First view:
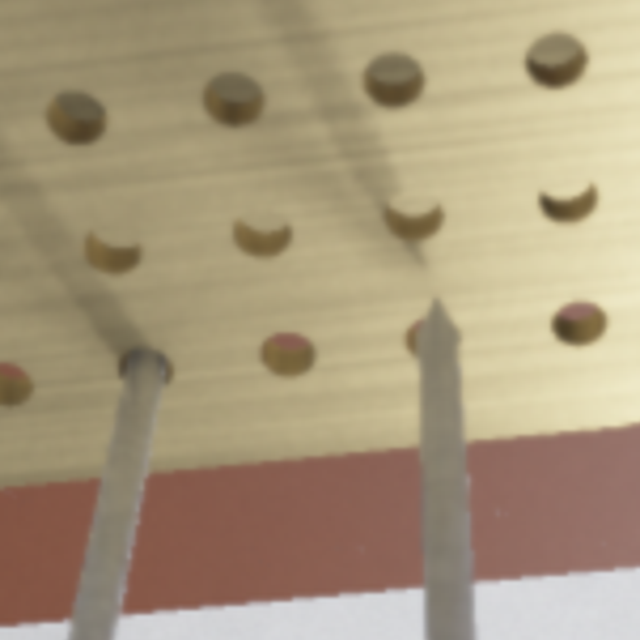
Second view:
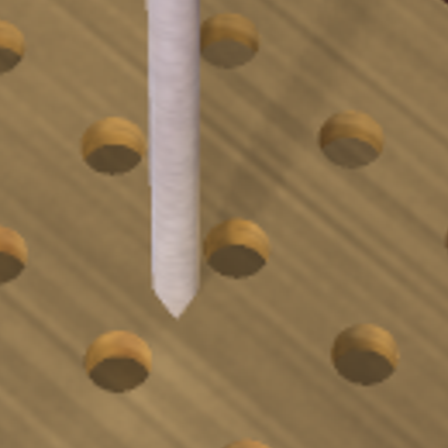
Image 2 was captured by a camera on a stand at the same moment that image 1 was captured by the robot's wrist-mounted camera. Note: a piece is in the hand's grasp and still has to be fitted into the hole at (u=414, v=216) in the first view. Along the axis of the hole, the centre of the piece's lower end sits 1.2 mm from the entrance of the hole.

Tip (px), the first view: [436, 298]
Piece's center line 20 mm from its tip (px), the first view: [444, 483]
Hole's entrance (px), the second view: [236, 248]
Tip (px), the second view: [176, 314]
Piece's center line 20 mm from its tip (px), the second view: [175, 163]
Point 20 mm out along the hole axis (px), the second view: [239, 93]
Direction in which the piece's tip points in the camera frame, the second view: [0.01, 0.57, 0.82]
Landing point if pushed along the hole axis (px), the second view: [176, 323]
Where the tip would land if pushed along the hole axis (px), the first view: [436, 289]
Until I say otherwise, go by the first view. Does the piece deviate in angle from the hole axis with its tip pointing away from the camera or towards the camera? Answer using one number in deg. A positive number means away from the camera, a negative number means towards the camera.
0
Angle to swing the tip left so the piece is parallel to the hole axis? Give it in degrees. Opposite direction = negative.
0
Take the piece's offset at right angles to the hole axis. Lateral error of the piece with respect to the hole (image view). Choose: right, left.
Right
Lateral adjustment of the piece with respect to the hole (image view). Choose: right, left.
Left
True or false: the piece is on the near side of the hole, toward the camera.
False
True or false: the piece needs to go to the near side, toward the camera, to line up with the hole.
True
